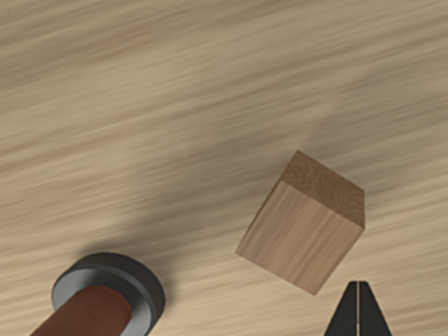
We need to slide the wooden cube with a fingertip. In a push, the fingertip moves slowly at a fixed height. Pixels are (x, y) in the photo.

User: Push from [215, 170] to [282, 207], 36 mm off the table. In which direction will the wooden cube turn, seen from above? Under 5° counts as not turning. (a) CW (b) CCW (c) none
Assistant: c
